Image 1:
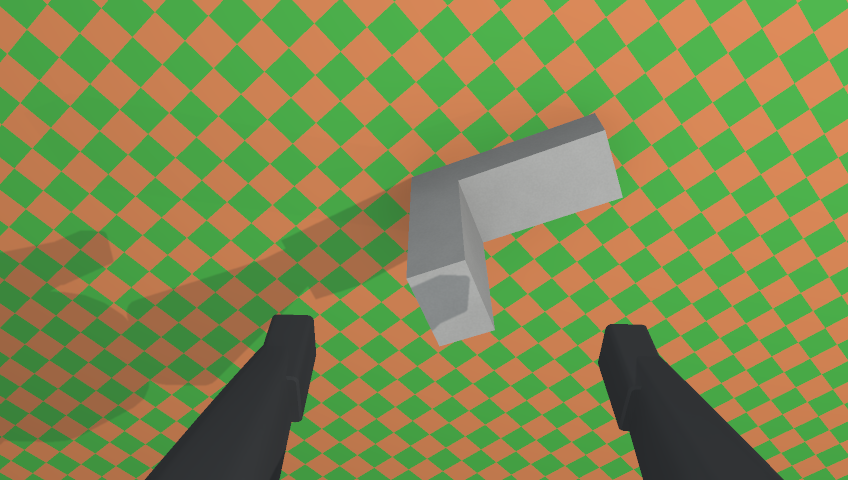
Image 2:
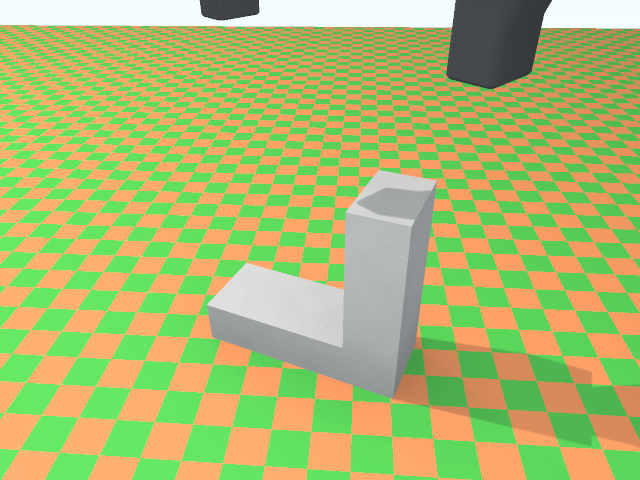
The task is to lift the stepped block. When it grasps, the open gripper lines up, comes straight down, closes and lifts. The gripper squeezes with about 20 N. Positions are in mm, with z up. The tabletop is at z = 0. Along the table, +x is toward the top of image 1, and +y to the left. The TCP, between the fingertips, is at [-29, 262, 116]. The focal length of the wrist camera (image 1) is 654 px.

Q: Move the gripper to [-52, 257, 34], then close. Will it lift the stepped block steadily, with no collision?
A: Yes

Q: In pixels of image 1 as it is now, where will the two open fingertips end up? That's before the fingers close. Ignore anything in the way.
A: [372, 236] and [555, 242]

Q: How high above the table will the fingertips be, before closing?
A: 34 mm
